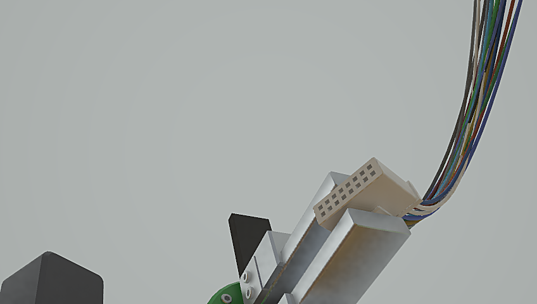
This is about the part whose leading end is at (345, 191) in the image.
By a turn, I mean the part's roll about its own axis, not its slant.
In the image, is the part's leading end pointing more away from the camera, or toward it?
toward
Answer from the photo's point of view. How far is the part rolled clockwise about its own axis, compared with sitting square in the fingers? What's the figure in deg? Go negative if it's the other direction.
1
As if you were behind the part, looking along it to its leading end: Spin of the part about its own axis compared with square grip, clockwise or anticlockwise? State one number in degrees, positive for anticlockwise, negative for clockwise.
1
